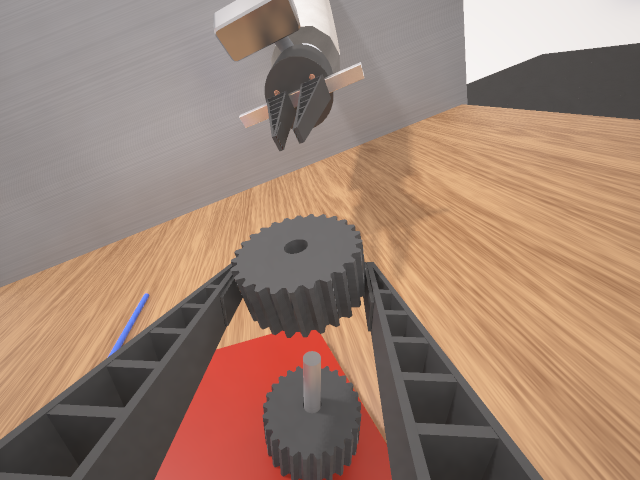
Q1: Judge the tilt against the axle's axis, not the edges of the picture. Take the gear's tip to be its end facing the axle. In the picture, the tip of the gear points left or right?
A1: right

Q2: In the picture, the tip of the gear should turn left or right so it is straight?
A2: left

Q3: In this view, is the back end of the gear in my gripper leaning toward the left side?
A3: Yes

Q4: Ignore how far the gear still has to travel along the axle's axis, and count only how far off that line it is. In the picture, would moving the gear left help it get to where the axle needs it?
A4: No

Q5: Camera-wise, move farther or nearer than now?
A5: Nearer

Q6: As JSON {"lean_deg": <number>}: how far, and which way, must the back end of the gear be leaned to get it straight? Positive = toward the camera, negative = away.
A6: {"lean_deg": -8}

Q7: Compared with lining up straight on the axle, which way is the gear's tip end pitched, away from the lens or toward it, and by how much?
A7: Away from the lens, 8°

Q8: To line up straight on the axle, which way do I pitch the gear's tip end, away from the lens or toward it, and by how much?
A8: Toward the lens, 8°
